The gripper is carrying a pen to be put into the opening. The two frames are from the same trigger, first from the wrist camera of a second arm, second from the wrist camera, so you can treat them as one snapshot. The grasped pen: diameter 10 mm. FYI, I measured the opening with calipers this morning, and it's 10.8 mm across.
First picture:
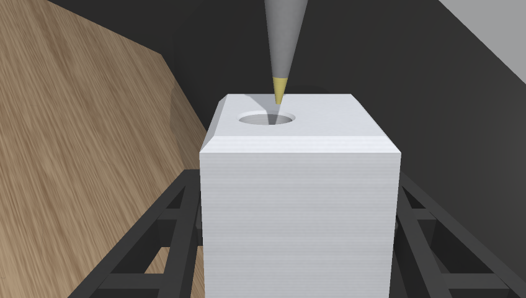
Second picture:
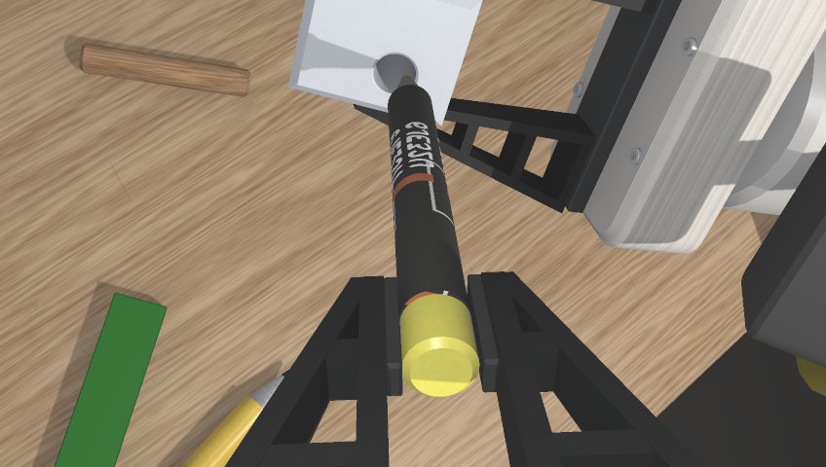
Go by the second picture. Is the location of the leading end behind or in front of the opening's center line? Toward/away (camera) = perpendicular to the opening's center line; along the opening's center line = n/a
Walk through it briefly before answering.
The second picture: leading end at (406, 73), opening at (394, 75)
The first picture: leading end at (278, 103), opening at (265, 117)
Let g be the gap along the axis, d the offset away from the second picture's camera, and s the offset to the right in the second picture
s ≈ 2.8 mm
In the second picture it looks -0.5 mm out along the axis: 0.38 g + 0.93 d - 0.02 s = -0.5
In the first picture it looks 2.6 mm out along the axis: 0.97 g - 0.05 d - 0.24 s = 2.6
Solving: g = 3.3 mm, d = -1.8 mm
Answer: in front
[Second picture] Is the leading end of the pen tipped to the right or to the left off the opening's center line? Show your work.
Leading end at (406, 73)
50 mm back along its center line: (416, 160)
If it were straight, that would be at (402, 172)
The difference has a component of 12.8 px to the right
At about 5.15 px/mm, that's 12.8 / 5.15 = 2.5 mm
Its tail end leans asin(2.5 / 50) = 3° that way, so its leading end points to the left
Answer: left
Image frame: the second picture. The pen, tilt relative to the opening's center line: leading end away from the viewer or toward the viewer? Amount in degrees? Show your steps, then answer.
If it were straight, the pen would be seen about 22° from end-on
It's seen about 19° from end-on
Its tail end leans 22 - 19 = 3° toward the viewer, so its leading end points away from the viewer
Answer: away, 3°
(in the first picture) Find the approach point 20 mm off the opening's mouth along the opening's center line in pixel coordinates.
(265, 14)
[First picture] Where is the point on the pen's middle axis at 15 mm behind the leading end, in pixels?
(284, 24)
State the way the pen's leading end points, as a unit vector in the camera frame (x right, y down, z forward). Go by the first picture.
[-0.06, 0.94, 0.34]
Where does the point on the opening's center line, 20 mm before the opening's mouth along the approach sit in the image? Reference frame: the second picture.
(392, 108)
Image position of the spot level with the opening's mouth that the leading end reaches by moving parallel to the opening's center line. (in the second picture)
(406, 68)
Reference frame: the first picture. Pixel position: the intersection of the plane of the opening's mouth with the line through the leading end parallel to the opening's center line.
(278, 120)
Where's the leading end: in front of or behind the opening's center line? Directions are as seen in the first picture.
in front
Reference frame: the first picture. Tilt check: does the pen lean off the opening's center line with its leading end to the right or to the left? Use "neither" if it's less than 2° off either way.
left
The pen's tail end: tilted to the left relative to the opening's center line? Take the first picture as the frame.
no
